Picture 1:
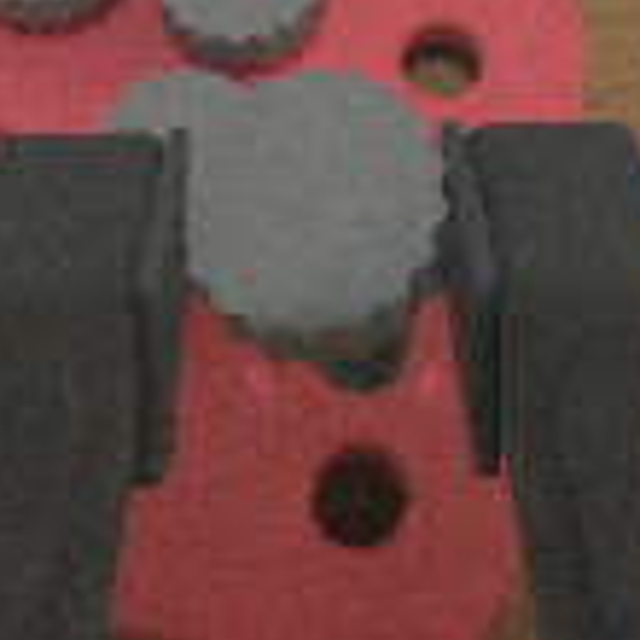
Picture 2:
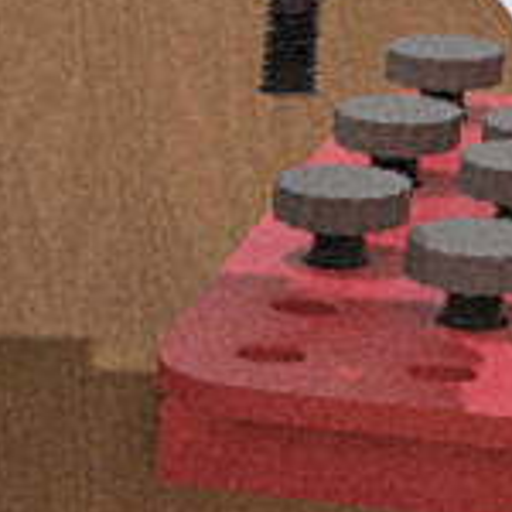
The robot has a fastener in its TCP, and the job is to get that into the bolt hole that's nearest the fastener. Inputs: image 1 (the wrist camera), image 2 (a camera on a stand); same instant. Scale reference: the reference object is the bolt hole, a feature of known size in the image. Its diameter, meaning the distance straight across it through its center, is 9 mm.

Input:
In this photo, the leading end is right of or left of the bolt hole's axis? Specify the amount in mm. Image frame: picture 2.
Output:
Left, 0.2 mm
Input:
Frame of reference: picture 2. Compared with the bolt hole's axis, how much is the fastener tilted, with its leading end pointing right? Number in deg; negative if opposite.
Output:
1
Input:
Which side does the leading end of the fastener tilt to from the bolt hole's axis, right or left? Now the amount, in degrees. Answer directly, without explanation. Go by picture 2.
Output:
Right, 1 degree
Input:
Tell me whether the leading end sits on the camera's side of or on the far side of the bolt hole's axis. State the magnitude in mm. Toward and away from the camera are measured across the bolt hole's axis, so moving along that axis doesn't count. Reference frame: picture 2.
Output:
Camera's side, 0.1 mm
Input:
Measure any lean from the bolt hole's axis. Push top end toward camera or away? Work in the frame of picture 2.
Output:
toward
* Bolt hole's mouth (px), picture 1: (357, 493)
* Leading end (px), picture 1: (362, 345)
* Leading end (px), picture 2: (288, 94)
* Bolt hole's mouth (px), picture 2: (271, 351)
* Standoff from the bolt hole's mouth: 34.8 mm
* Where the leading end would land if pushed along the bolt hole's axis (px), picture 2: (269, 352)
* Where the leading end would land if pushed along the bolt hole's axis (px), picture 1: (358, 495)
